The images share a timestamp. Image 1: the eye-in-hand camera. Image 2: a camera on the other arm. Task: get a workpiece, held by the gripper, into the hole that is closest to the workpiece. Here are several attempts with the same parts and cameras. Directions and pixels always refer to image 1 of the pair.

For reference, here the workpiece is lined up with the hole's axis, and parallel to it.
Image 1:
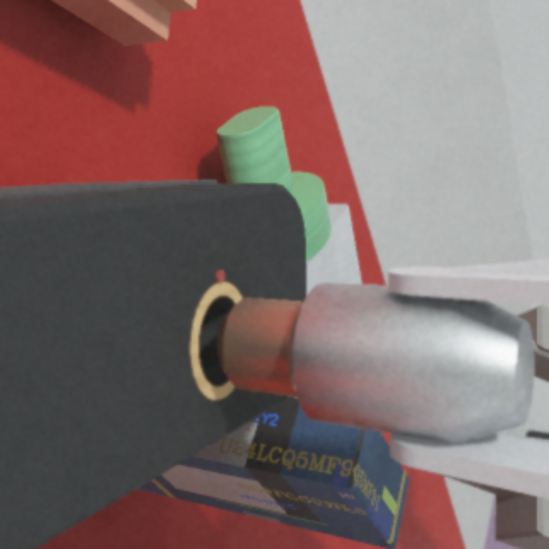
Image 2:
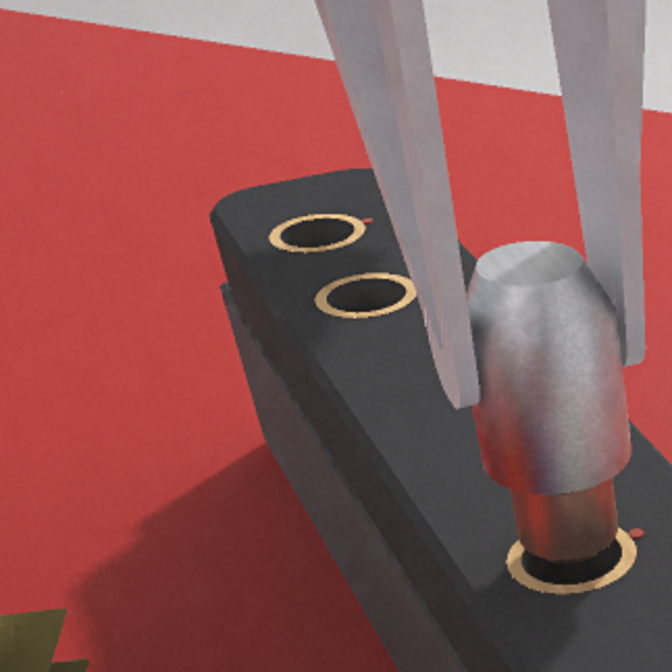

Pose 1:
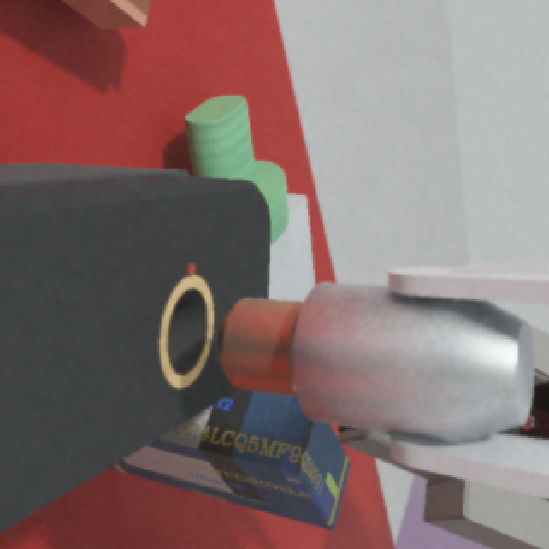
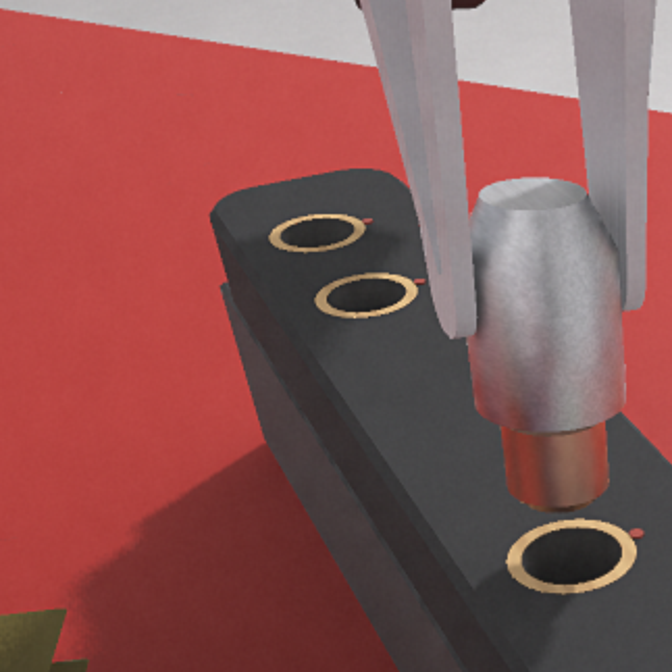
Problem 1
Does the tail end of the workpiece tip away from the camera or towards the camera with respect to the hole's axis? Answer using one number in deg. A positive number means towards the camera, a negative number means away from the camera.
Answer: 4
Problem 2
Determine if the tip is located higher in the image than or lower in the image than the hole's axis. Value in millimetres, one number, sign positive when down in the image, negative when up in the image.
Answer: 0
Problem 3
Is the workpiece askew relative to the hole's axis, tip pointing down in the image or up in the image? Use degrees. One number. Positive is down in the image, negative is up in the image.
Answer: 3
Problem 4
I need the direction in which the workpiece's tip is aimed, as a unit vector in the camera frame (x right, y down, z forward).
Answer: [-0.82, 0.00, 0.57]

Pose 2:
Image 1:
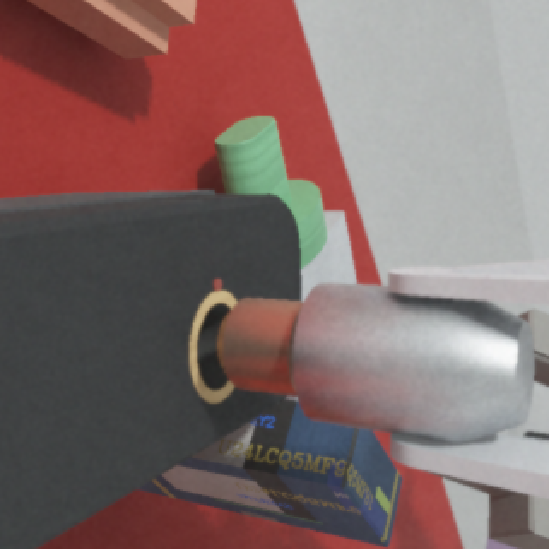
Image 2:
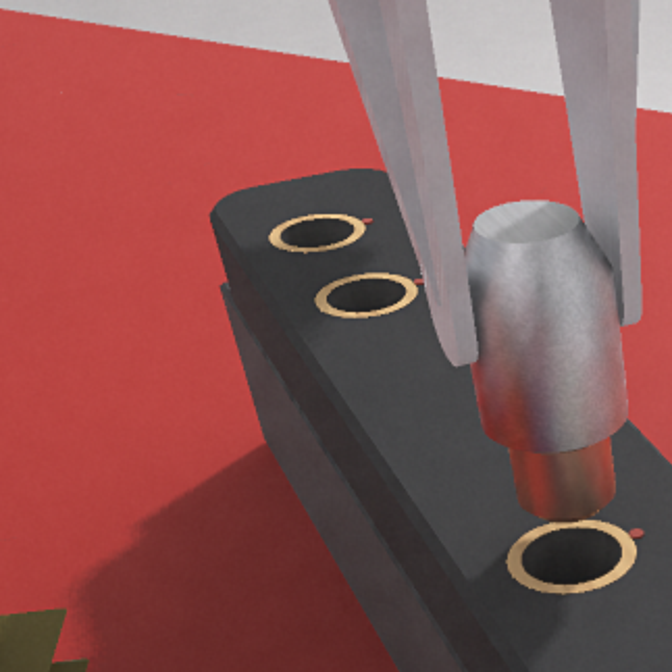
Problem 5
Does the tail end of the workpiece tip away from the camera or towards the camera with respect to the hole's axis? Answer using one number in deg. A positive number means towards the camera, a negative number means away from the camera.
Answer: 0
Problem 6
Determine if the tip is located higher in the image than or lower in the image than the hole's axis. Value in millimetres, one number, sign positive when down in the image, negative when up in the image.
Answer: -1
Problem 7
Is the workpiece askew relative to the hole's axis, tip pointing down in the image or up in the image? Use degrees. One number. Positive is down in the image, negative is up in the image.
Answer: 0
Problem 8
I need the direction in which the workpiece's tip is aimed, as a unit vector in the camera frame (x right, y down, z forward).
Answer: [-0.82, 0.00, 0.57]

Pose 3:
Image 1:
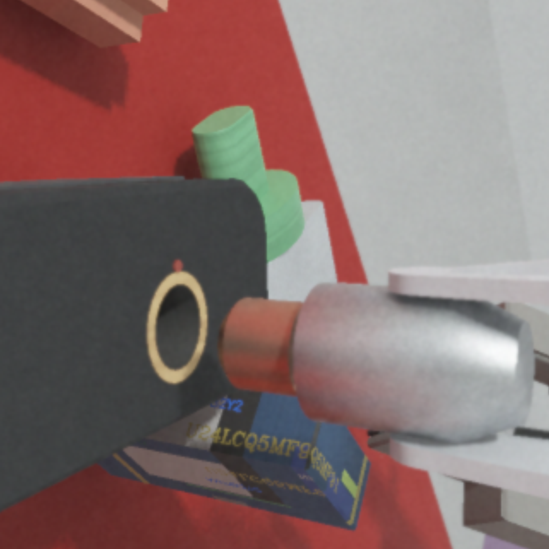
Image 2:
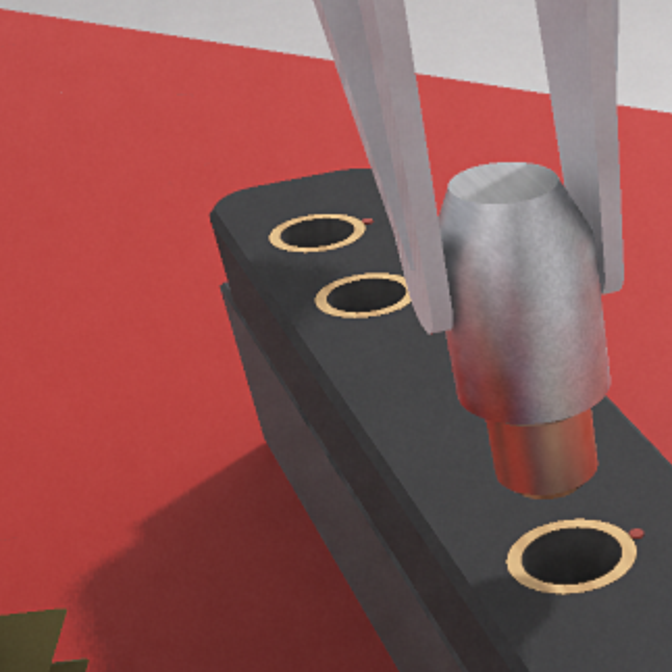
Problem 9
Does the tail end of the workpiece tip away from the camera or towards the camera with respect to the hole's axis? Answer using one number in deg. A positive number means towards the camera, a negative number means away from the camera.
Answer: 0
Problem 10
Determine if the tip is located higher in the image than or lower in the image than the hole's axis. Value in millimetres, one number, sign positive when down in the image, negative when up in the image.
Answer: 1
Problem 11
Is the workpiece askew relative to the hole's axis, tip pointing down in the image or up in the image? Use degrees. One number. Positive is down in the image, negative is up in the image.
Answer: 0
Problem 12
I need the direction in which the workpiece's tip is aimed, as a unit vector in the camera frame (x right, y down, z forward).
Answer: [-0.82, 0.00, 0.57]
